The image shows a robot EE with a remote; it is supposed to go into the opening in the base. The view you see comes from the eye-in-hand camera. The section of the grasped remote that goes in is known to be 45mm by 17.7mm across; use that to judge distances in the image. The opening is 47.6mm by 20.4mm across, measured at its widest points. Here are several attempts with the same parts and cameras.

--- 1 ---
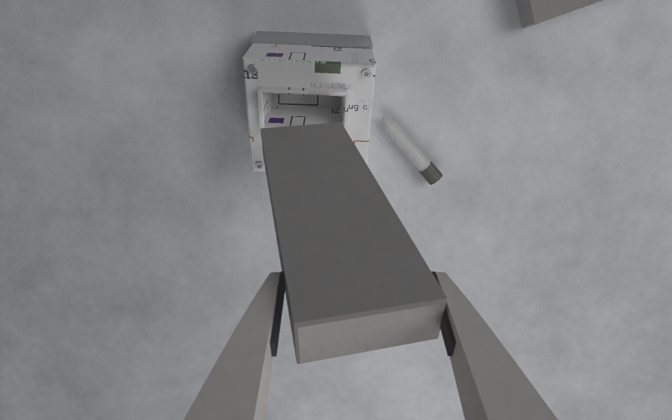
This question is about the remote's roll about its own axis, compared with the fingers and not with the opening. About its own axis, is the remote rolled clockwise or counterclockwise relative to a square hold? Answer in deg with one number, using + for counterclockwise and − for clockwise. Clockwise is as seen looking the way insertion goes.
0.0
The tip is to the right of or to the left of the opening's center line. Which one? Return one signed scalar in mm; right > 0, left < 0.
+1.4
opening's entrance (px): (303, 112)
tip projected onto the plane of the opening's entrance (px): (303, 125)

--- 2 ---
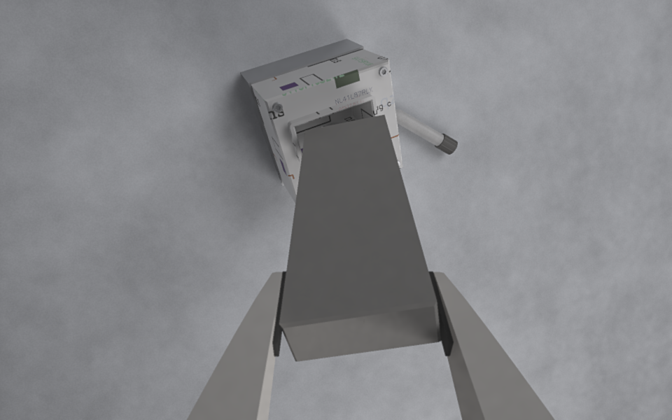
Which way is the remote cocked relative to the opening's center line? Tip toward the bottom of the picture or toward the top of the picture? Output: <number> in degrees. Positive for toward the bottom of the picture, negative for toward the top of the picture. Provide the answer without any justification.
-4.1
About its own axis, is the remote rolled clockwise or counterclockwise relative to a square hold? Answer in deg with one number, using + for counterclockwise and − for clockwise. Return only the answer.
+12.3
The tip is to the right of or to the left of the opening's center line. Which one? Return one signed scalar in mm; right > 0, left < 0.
+2.8
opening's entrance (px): (337, 130)
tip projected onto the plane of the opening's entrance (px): (341, 131)

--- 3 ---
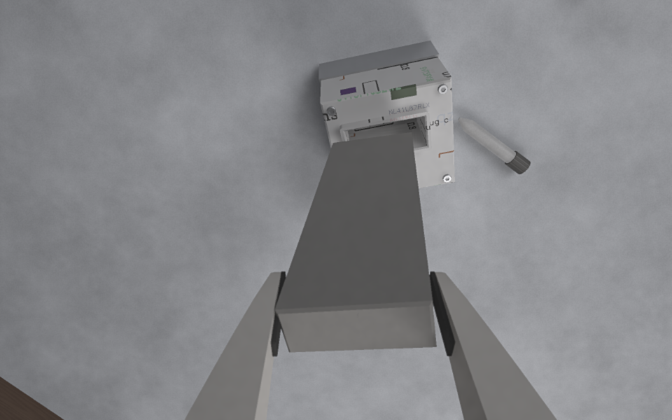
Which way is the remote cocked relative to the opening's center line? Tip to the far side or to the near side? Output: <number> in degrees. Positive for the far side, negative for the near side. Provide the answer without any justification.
+8.9
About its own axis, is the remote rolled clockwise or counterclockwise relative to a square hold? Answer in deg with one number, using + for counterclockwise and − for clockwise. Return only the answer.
+10.8
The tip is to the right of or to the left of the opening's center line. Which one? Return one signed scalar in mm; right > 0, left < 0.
-8.8
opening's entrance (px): (386, 139)
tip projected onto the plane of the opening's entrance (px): (371, 140)

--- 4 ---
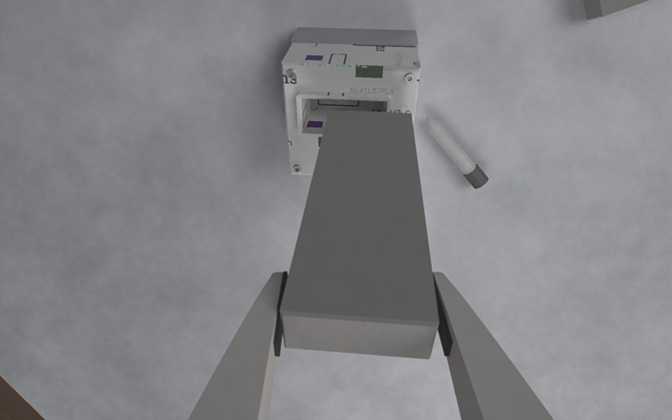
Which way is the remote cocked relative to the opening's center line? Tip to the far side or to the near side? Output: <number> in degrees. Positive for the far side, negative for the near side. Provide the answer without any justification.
0.0
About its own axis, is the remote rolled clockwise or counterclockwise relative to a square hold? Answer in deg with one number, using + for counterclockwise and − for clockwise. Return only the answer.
+0.2
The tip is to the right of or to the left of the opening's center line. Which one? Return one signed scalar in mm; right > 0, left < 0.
+15.2
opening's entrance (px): (342, 117)
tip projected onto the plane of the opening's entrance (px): (369, 120)

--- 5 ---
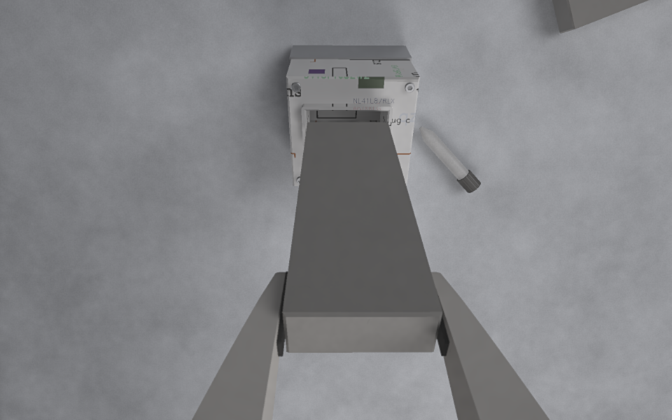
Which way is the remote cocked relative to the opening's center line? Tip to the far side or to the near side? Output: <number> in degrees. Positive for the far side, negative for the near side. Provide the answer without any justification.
0.0
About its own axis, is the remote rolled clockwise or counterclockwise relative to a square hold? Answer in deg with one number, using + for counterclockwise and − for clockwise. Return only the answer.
0.0
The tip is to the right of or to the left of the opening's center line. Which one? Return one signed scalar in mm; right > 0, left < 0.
0.0
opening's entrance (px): (346, 127)
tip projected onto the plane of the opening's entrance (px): (346, 127)

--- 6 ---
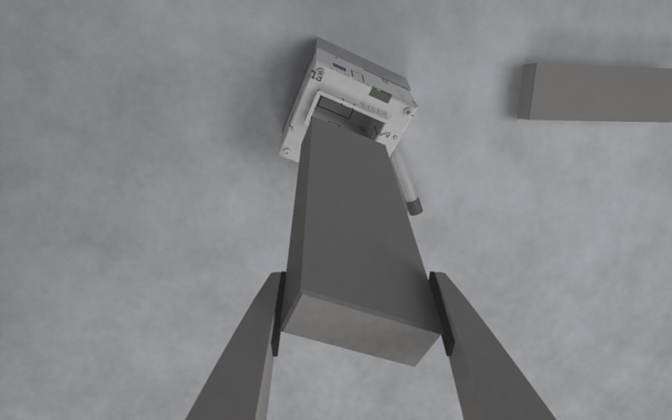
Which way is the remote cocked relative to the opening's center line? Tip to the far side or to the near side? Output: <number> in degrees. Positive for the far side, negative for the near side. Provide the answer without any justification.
+0.8
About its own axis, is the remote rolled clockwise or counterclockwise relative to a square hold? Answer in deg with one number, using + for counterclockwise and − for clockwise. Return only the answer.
-22.7
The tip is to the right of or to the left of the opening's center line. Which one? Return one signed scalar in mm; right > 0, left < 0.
-3.2
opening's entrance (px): (346, 122)
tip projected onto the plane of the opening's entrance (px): (341, 114)

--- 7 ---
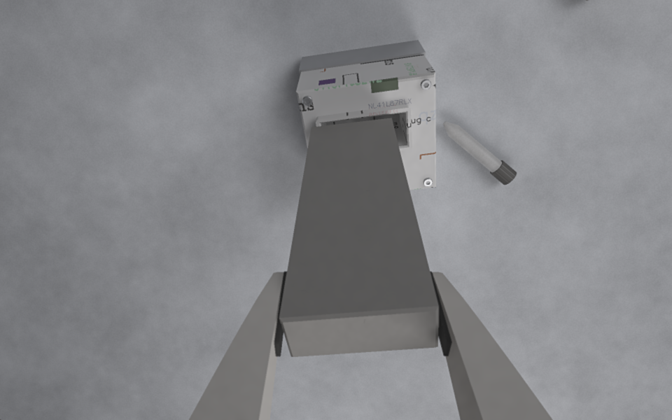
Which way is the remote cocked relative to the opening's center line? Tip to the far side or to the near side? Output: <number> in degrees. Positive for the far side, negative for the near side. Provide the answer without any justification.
+0.1
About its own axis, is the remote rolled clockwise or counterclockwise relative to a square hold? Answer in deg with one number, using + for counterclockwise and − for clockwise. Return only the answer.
+7.8
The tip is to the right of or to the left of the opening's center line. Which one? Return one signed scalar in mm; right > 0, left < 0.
-6.9
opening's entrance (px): (364, 135)
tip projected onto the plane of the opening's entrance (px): (352, 136)

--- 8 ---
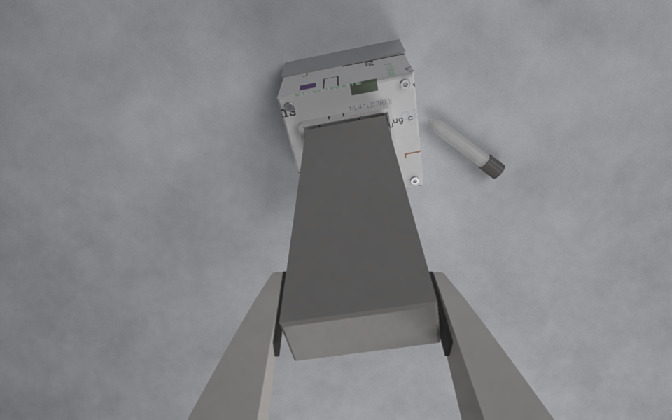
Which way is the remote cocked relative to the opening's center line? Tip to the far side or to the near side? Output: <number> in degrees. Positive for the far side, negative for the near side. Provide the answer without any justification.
+0.2
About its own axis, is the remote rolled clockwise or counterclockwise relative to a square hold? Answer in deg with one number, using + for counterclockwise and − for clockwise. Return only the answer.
+11.4
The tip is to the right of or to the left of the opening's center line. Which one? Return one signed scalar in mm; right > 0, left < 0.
0.0
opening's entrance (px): (347, 137)
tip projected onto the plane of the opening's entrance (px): (347, 135)
